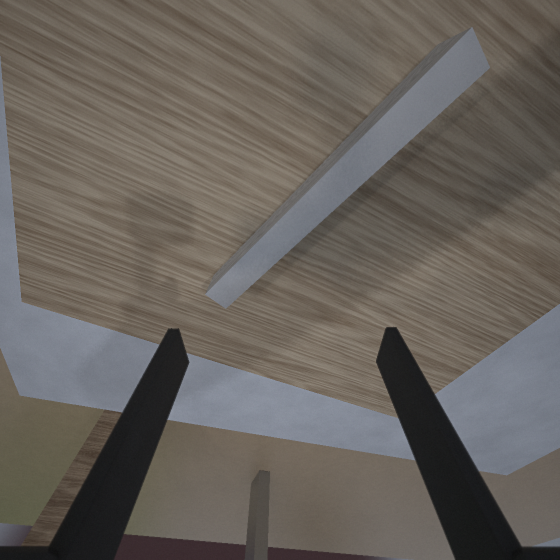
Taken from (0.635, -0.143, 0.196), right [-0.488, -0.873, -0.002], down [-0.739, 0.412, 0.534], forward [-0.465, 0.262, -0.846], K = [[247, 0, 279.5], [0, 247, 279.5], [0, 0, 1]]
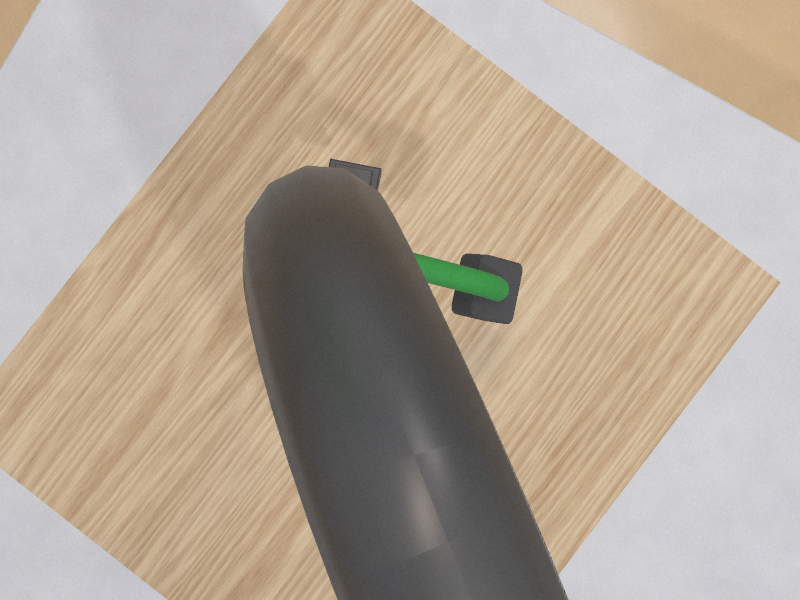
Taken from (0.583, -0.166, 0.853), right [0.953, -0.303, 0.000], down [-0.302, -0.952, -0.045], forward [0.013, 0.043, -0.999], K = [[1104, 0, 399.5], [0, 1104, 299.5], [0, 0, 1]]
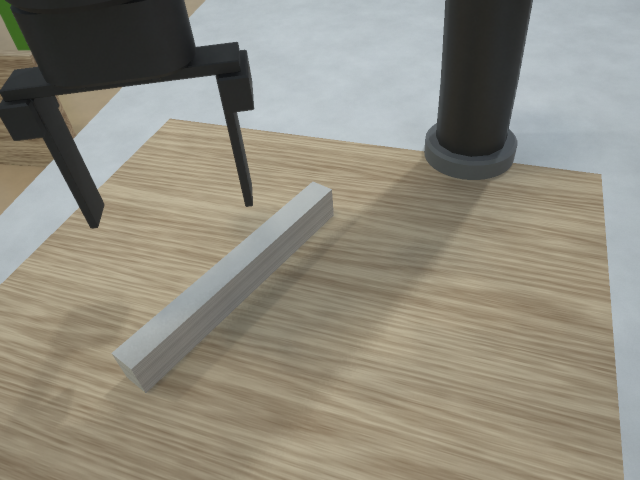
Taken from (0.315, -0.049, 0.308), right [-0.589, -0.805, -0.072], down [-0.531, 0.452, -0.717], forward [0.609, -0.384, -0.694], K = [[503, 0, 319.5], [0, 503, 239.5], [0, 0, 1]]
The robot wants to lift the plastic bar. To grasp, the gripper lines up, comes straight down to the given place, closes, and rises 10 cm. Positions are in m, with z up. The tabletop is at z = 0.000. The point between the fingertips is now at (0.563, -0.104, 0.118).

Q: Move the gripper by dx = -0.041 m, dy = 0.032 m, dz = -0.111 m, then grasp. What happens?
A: A finger hits the plastic bar on the way in.

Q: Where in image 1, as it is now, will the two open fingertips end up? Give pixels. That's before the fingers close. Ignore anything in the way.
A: (226, 294) and (318, 293)

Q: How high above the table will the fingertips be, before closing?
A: 0.008 m
